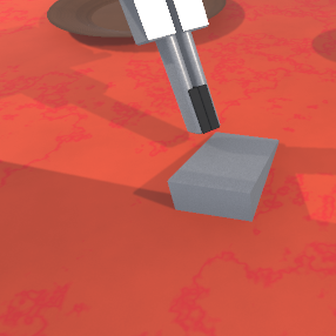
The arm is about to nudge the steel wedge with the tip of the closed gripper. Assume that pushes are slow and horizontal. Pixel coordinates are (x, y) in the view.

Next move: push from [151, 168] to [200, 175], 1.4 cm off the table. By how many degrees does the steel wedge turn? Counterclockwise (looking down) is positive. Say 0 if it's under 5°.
20
